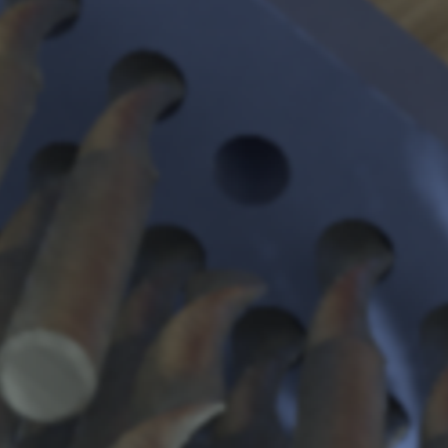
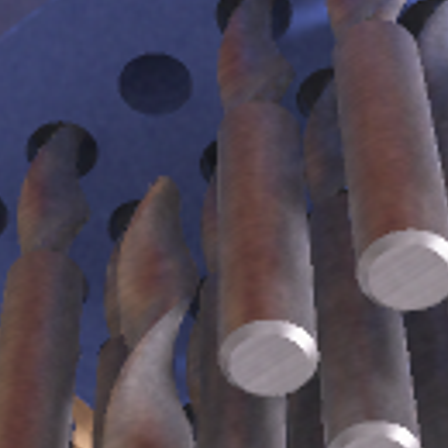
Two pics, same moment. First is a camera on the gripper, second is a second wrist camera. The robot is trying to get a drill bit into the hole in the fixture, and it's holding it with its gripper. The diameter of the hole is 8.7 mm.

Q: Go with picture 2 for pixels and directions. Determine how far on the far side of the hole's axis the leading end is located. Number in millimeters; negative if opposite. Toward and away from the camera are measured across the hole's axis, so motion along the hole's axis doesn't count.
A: 0.5

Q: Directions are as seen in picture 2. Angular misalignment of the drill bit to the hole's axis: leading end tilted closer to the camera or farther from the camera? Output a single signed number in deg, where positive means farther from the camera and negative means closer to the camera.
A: -6

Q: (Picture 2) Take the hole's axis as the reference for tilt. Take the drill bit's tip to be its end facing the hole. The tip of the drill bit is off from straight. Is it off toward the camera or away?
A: toward

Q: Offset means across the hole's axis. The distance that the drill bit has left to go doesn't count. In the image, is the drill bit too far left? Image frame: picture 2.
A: No

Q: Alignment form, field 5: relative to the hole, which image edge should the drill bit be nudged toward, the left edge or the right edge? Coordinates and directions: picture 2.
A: Left edge
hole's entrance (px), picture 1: (251, 170)
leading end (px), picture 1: (226, 286)
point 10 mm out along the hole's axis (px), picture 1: (242, 212)
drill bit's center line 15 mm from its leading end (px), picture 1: (191, 365)
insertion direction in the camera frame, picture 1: [0.20, -0.30, 0.93]
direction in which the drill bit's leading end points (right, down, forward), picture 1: [0.30, -0.29, 0.91]
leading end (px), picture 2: (162, 205)
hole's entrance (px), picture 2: (155, 84)
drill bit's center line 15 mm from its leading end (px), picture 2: (156, 307)
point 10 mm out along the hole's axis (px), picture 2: (153, 132)
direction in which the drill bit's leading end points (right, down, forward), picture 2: [0.05, -0.60, 0.80]
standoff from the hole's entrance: 23.0 mm
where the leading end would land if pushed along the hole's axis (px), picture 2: (167, 89)
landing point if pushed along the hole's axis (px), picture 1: (248, 182)
